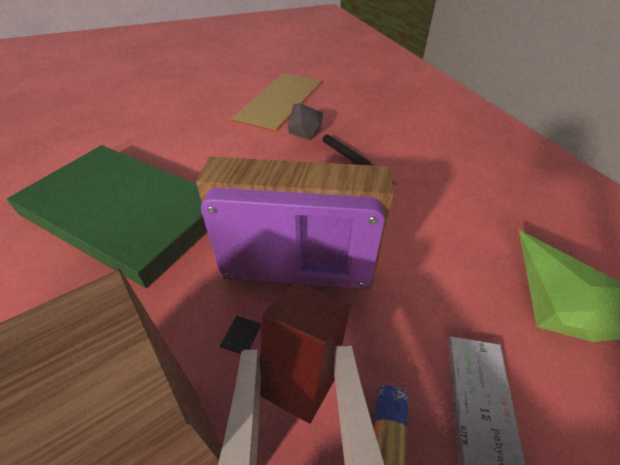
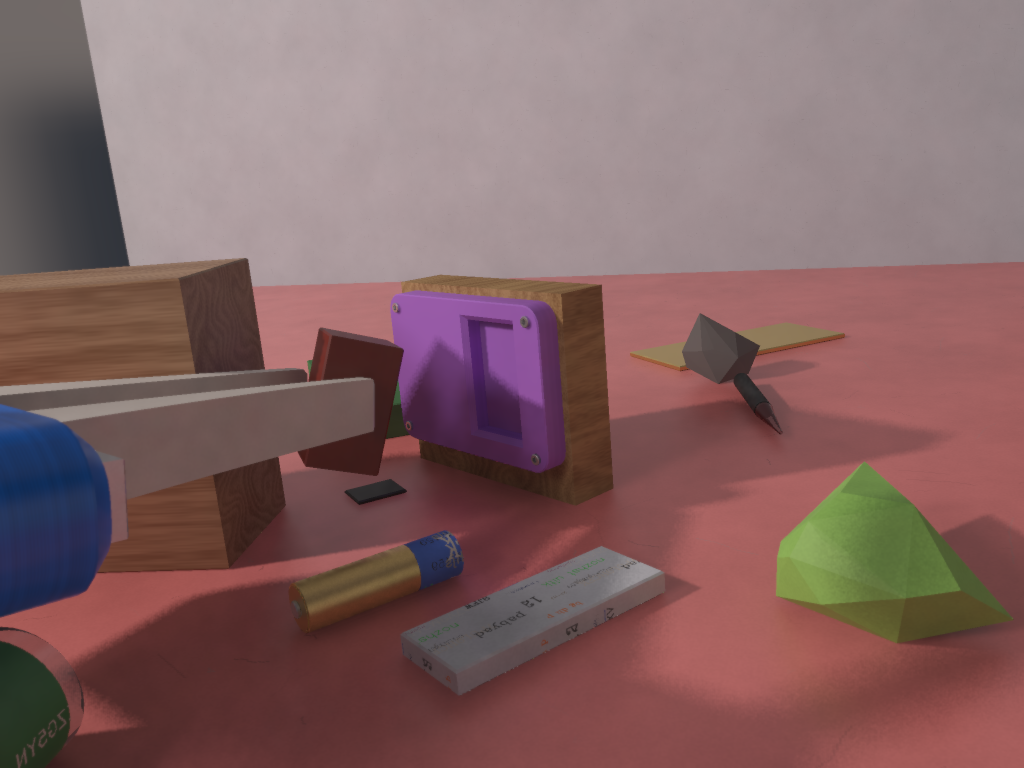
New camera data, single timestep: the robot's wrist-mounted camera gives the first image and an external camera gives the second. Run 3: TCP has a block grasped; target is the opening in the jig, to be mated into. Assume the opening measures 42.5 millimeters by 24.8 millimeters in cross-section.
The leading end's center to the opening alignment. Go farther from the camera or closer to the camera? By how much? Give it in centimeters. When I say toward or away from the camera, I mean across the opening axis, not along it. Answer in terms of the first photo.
0.18 cm farther
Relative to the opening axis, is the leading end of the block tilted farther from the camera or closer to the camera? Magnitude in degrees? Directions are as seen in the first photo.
20 degrees farther
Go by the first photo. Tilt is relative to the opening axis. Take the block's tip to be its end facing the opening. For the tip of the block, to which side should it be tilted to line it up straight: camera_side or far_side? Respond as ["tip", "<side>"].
["tip", "camera_side"]
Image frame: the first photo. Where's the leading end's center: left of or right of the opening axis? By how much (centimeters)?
0.07 cm left
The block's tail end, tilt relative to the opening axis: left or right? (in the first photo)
Left
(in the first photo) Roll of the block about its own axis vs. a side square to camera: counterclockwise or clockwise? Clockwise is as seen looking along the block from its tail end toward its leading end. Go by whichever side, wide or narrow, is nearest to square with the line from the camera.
Counterclockwise
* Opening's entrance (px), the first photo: [324, 250]
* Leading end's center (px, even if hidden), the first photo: [316, 332]
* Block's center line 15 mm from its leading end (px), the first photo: [298, 355]
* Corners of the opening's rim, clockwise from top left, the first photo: [299, 218], [352, 221], [345, 277], [300, 273]
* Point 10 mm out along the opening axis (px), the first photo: [323, 265]
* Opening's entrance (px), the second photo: [490, 380]
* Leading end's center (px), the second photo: [383, 406]
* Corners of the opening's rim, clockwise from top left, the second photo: [463, 320], [509, 325], [518, 441], [474, 430]
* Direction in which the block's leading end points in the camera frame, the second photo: [0.92, 0.17, 0.37]
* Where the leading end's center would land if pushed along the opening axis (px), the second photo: [489, 375]
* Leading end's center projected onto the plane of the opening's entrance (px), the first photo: [323, 247]
